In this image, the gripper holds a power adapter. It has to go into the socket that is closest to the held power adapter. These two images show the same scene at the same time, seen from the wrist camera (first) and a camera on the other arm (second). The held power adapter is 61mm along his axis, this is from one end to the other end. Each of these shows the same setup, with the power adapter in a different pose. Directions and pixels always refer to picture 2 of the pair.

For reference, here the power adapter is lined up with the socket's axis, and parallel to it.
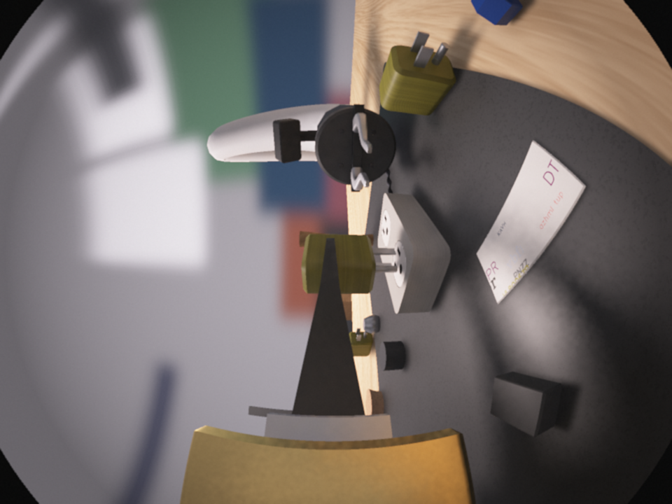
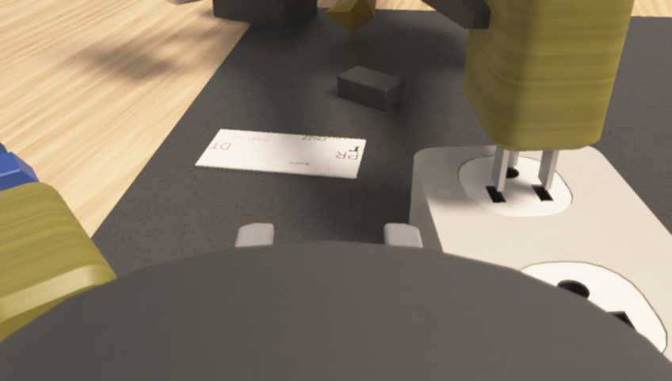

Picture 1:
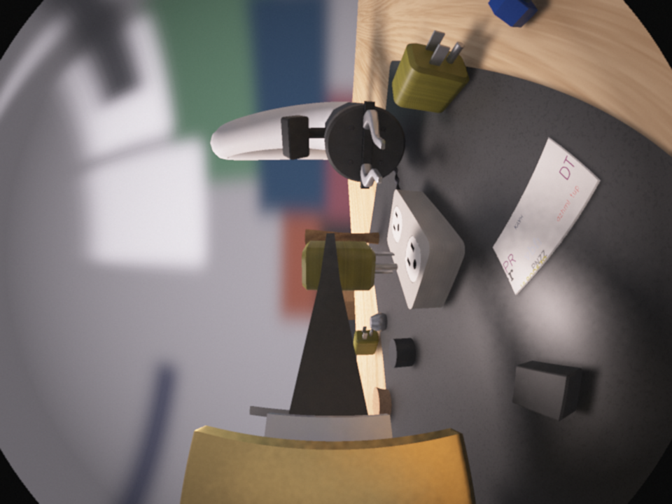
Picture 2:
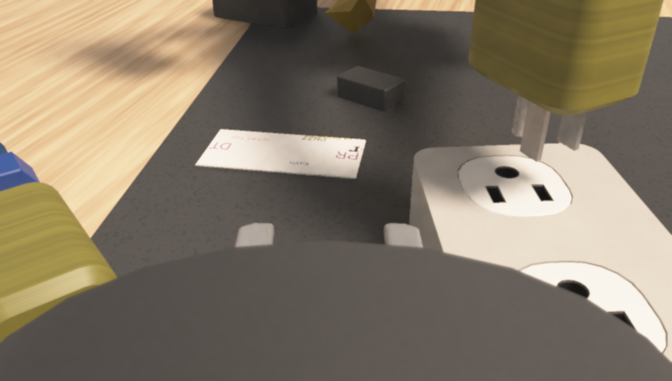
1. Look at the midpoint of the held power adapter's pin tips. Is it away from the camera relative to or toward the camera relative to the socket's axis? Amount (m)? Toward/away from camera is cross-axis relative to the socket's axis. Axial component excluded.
0.002 m away
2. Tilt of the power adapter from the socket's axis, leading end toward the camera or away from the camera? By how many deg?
0 degrees
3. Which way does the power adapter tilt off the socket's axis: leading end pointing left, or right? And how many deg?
0 degrees
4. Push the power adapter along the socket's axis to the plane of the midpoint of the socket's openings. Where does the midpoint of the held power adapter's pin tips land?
(527, 181)

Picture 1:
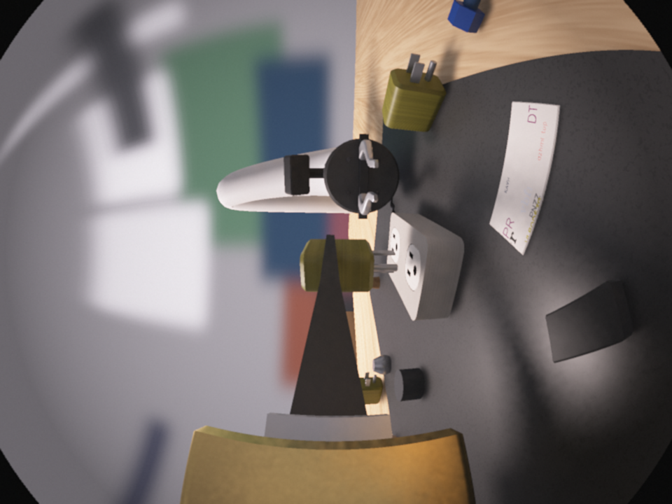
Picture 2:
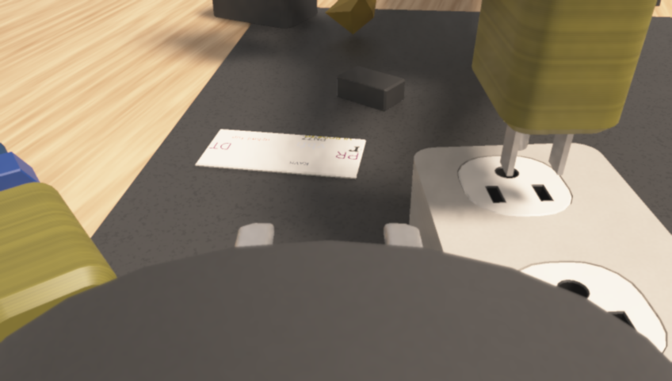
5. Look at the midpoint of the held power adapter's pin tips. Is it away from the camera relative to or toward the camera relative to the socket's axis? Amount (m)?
0.004 m toward
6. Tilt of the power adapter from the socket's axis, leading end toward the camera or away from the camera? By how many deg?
2 degrees away
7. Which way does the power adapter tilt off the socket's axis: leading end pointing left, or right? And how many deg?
2 degrees left
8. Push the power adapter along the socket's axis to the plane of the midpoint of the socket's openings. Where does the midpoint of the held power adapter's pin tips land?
(518, 192)

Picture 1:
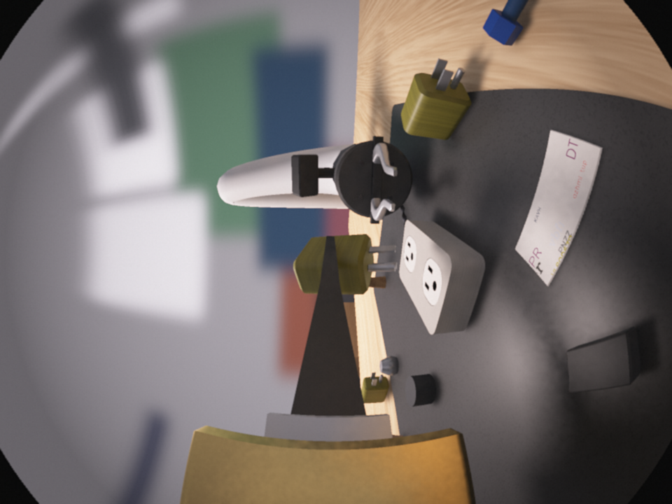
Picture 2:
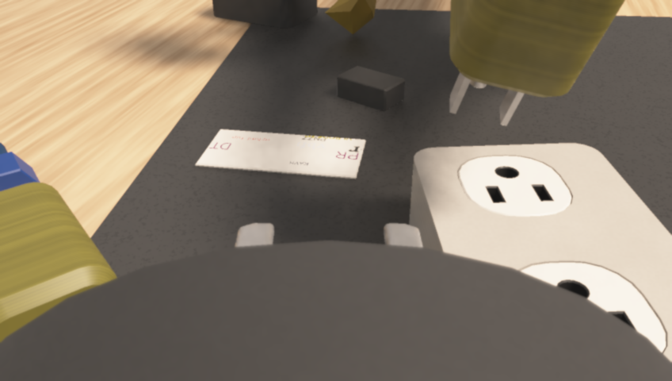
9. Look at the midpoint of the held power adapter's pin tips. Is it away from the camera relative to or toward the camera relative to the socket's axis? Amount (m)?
0.006 m toward
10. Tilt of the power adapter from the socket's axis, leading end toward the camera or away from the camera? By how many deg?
13 degrees away
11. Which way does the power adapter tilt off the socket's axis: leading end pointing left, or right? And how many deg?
15 degrees left
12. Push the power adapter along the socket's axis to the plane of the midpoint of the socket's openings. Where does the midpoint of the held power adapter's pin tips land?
(465, 187)
